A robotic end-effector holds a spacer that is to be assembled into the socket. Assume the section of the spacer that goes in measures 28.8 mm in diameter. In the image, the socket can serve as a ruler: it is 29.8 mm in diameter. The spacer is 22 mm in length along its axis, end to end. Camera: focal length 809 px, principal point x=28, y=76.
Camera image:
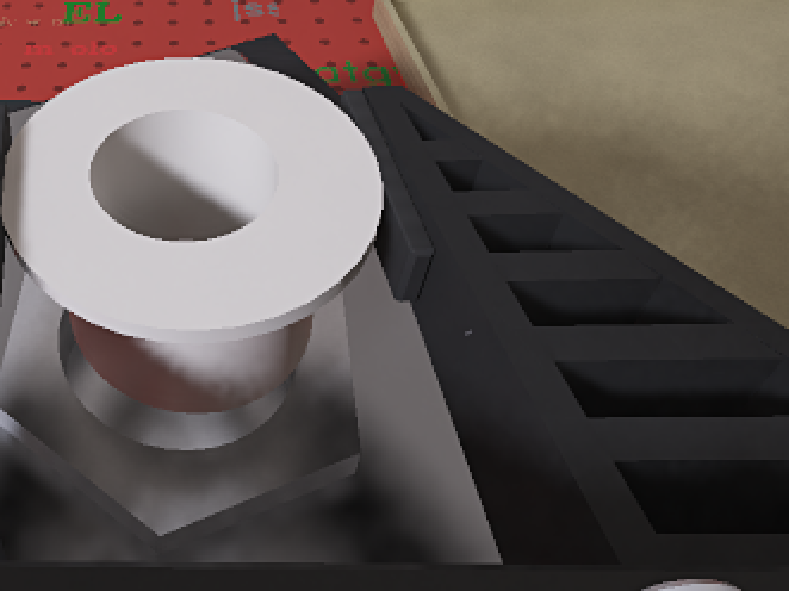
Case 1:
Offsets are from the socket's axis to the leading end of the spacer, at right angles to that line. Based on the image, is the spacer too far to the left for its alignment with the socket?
No

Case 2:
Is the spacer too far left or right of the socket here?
right

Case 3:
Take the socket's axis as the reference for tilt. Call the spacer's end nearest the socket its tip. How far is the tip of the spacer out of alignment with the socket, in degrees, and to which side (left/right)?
2 degrees, right

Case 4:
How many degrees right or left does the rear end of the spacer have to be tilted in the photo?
2° right.

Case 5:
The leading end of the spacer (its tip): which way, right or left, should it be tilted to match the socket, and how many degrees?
Left, 2°
